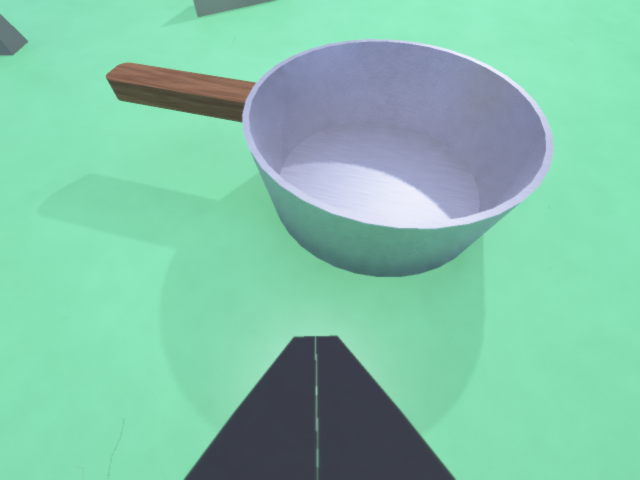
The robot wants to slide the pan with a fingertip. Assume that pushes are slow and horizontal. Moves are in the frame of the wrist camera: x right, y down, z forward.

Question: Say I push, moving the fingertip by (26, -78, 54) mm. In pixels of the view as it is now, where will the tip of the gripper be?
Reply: (368, 160)

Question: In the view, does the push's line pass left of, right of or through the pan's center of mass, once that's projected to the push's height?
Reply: Through it

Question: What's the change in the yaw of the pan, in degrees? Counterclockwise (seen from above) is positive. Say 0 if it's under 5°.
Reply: 0

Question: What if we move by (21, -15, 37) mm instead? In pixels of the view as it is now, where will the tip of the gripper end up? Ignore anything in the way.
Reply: (363, 289)

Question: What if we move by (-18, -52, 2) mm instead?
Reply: (263, 198)

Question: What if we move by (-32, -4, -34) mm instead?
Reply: (174, 386)
